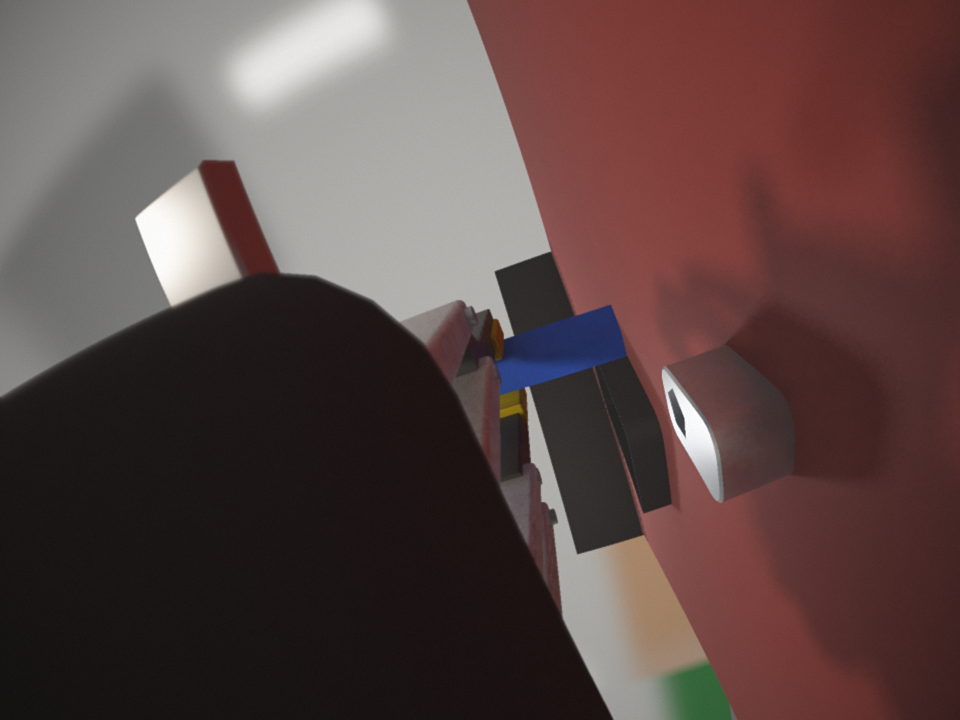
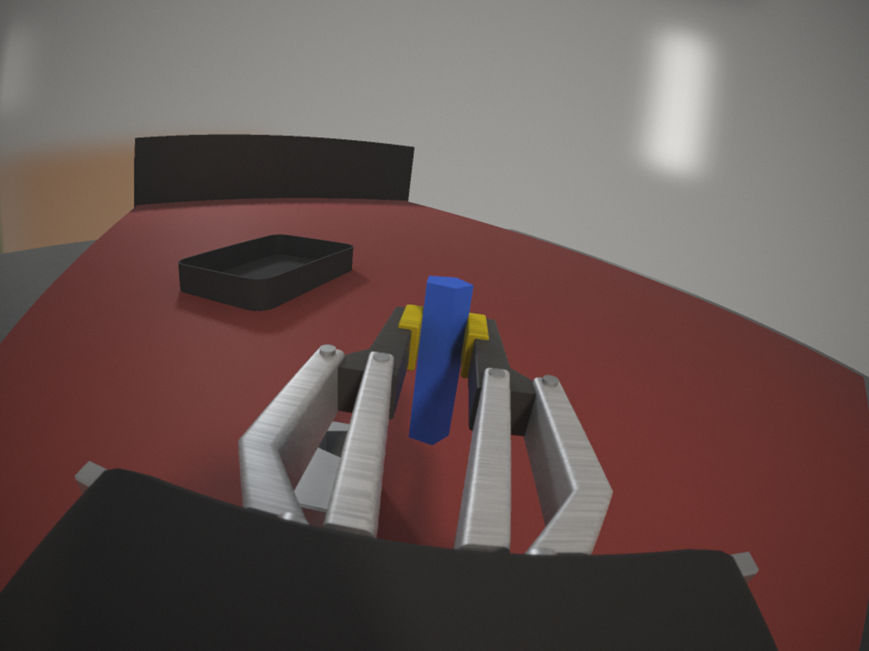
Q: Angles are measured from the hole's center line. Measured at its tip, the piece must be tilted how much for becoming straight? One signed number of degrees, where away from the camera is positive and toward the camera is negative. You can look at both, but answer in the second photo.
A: +3°
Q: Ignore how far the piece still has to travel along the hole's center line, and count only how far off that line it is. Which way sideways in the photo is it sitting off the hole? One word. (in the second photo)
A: right
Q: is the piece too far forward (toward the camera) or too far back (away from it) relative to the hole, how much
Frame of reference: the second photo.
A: too far forward, 5 mm
